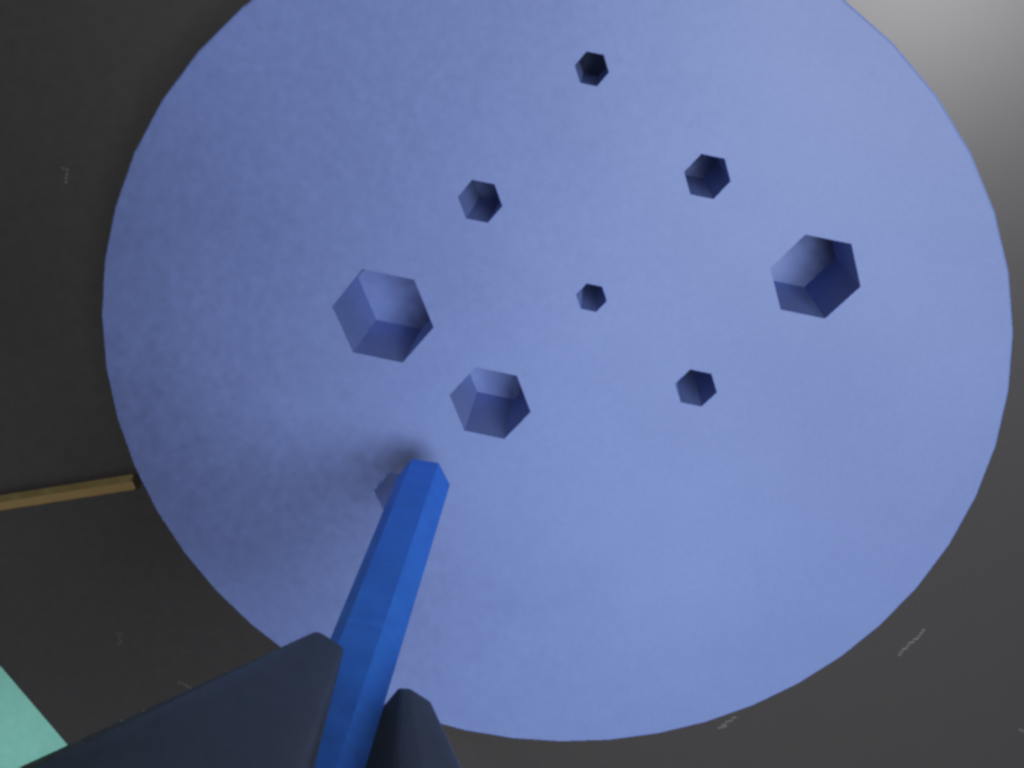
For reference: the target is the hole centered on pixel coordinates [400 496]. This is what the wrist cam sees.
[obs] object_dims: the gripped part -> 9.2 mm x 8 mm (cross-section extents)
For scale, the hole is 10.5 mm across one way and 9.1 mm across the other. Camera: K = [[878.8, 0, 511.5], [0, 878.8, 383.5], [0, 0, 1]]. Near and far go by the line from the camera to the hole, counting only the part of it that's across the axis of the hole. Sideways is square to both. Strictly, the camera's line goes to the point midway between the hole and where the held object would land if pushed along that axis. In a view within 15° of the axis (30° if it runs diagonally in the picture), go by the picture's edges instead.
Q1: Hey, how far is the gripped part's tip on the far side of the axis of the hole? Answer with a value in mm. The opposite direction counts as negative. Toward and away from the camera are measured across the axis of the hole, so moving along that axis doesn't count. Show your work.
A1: Tip at [424, 479], hole at [400, 496]
Gap along the axis ≈ 10.1 mm
Pushed straight in, it lands at [434, 451]
Its miss has a component of 54.4 px closer to the camera
Scale that way ≈ 4.6 px/mm
Offset = 54.4 / 4.6 = 11.8 mm
Answer: -11.8

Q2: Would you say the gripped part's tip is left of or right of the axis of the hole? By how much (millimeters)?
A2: 2.7 mm right

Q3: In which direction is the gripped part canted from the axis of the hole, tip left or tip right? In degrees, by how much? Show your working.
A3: Tip at [424, 479]
50 mm back along its center line: [350, 686]
If it were straight, that would be at [344, 686]
The difference has a component of 5.1 px right
At about 8.26 px/mm, that's 5.1 / 8.26 = 0.6 mm
Its tail end leans asin(0.6 / 50) = 1° that way, so its tip points left
Answer: 1 deg left

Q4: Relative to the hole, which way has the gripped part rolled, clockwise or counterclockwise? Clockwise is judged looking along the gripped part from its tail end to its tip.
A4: Counterclockwise

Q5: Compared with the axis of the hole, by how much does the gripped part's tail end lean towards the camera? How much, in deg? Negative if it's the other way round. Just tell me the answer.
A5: 0

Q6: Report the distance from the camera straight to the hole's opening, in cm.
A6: 16.9 cm

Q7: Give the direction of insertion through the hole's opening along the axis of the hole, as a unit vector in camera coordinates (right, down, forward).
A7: [0.10, -0.40, 0.91]

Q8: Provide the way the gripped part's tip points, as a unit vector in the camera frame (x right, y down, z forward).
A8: [0.09, -0.40, 0.91]

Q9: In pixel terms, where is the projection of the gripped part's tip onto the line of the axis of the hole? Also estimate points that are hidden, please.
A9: [388, 526]
